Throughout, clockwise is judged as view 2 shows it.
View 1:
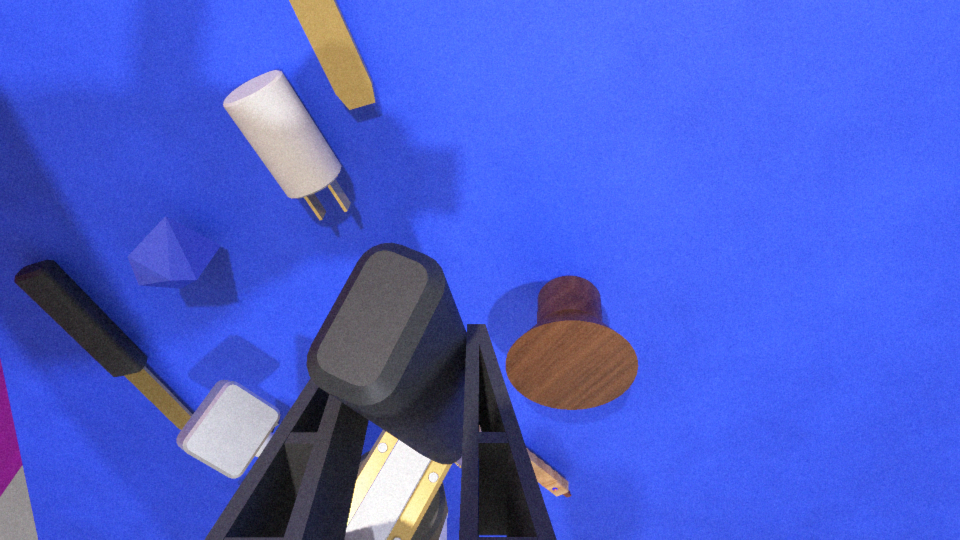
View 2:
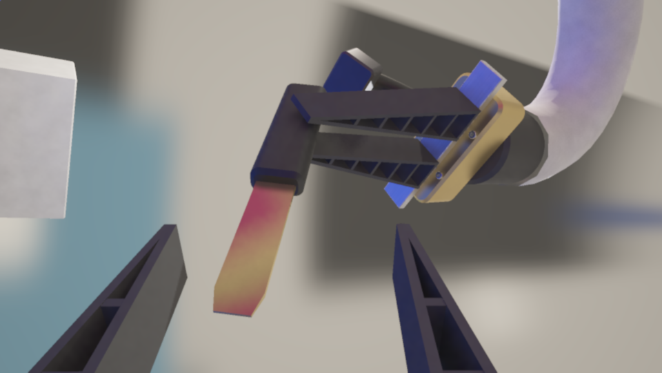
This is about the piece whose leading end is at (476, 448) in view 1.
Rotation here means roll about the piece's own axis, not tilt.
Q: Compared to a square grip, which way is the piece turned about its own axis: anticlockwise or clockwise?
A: anticlockwise
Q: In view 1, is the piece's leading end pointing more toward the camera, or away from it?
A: away
